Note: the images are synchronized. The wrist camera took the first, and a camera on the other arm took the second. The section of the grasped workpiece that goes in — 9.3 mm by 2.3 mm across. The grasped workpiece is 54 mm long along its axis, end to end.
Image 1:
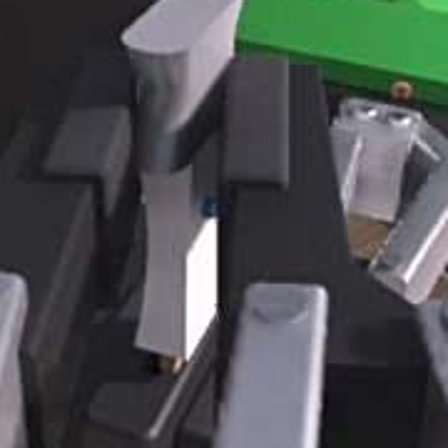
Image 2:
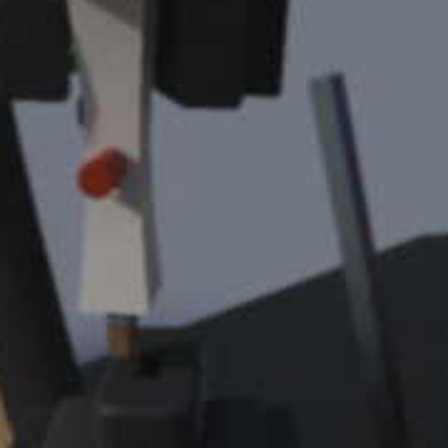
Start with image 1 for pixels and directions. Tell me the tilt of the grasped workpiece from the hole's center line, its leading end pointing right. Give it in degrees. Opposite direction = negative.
1.4
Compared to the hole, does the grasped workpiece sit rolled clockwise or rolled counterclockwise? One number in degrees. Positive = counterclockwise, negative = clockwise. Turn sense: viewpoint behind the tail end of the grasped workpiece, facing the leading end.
-1.4
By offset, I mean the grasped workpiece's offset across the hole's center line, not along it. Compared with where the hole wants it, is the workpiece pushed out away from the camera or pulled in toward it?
Pulled in
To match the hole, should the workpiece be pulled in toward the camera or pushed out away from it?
Pushed out
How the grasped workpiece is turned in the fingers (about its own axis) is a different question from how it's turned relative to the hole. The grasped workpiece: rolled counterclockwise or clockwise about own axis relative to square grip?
clockwise
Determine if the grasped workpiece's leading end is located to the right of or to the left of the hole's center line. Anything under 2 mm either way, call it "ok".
right
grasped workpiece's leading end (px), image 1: x=180, y=350
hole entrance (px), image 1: x=162, y=350
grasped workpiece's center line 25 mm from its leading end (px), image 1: x=184, y=208
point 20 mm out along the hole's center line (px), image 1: x=167, y=241
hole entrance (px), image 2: x=151, y=363
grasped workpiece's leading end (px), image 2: x=124, y=345
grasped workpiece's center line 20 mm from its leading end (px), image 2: x=120, y=171
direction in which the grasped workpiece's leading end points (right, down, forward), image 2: [-0.03, 0.92, 0.40]
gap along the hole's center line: 2 mm
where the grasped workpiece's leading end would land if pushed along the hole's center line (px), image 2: x=124, y=360
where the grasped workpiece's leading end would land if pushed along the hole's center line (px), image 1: x=180, y=360
